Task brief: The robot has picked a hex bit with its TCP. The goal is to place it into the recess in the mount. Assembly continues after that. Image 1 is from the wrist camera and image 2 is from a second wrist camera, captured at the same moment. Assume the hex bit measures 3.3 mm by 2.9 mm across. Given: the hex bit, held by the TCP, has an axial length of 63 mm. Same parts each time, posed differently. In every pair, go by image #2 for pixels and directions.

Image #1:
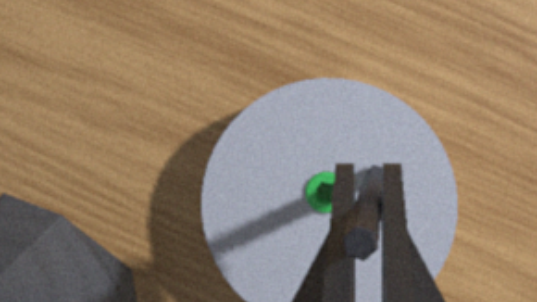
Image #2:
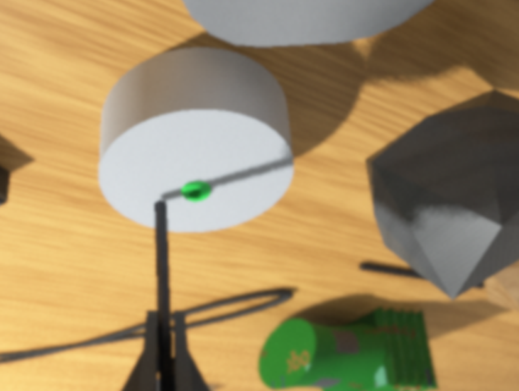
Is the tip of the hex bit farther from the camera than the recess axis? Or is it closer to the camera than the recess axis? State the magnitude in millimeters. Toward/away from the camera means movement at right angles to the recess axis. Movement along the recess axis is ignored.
2.9 mm farther

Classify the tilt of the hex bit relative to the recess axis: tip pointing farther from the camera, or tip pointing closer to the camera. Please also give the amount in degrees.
0 degrees
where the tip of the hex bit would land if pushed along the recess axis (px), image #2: (160, 202)

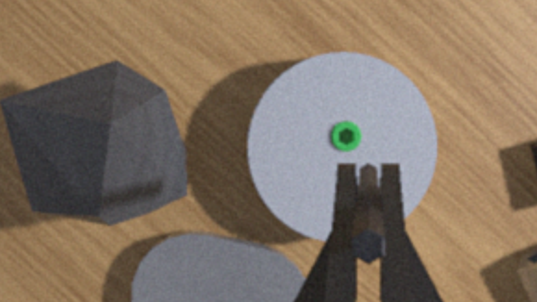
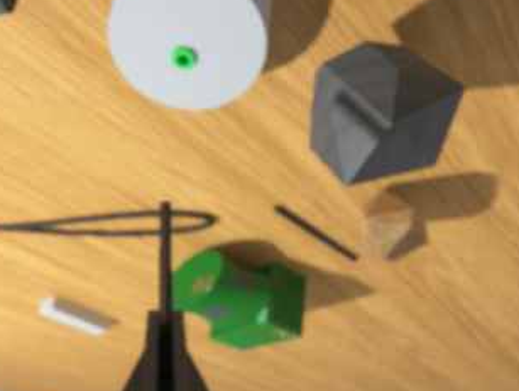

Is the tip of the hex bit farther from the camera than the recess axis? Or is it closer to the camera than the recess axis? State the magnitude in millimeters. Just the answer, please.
3.9 mm closer

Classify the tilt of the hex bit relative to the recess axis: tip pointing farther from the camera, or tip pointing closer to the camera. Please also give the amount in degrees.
2 degrees farther
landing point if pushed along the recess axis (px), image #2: (194, 50)

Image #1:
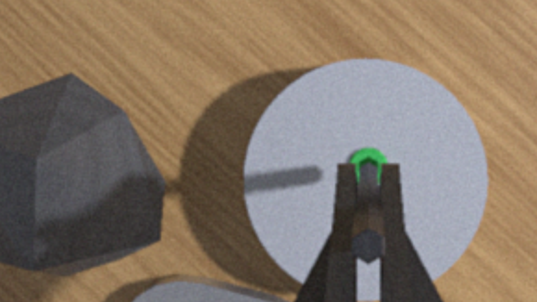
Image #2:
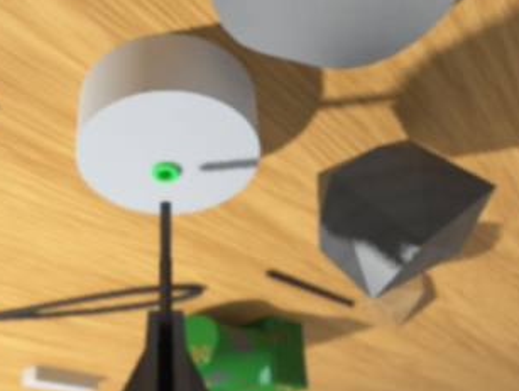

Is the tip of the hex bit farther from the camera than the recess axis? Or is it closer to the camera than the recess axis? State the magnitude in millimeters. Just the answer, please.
0.0 mm

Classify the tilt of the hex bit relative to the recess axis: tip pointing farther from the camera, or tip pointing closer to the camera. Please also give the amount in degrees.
0 degrees
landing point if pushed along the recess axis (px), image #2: (165, 175)
